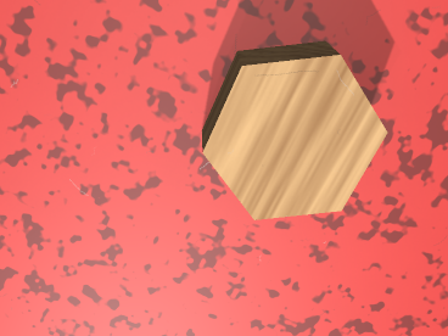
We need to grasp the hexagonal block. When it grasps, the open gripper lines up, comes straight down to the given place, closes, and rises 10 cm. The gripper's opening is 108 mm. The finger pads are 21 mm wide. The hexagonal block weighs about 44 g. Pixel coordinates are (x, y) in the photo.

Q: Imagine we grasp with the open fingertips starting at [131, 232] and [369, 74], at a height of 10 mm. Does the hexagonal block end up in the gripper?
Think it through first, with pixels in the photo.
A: Way in: clear.
The fingers overlap it by 17 mm from their tips.
Width at the pads: 55 mm
Once gripped, the pads press on it head-on.
Weight: about 44 g
Center of mass: [289, 131], 0 mm horizontally from the middle of where it's gripped
The pads can hold that.
Answer: Yes.
